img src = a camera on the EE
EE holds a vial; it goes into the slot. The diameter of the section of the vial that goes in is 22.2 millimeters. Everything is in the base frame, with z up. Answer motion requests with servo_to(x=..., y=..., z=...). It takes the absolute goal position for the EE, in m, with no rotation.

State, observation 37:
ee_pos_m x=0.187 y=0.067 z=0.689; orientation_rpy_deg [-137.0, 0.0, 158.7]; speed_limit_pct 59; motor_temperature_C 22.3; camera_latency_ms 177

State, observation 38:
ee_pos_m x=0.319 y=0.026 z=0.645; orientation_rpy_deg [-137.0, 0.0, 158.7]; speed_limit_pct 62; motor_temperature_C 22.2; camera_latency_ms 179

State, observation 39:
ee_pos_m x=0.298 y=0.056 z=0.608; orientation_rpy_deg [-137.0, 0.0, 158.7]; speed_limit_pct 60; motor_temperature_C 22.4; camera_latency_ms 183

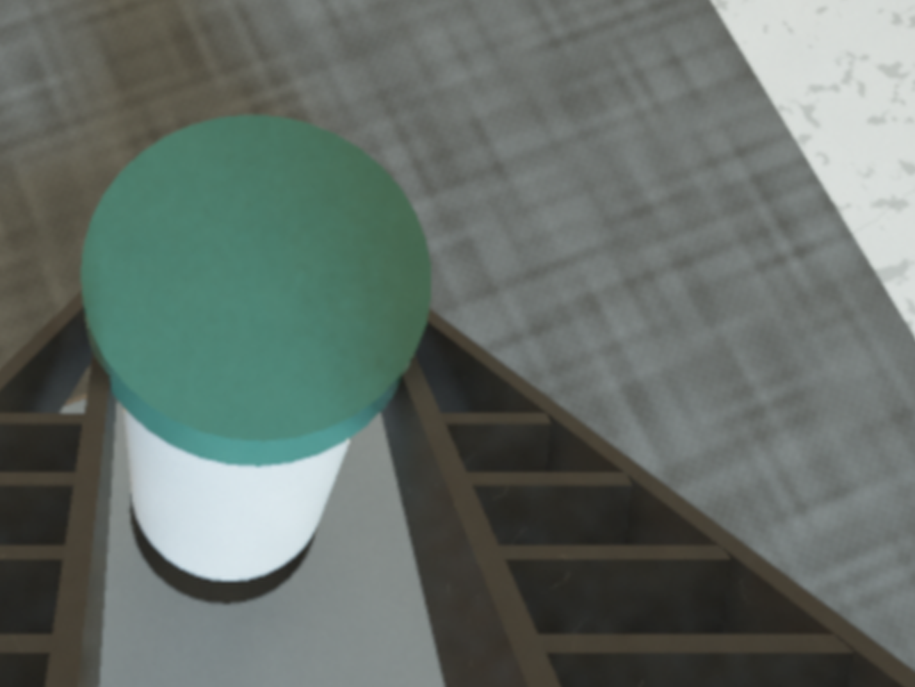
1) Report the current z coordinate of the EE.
0.608 m
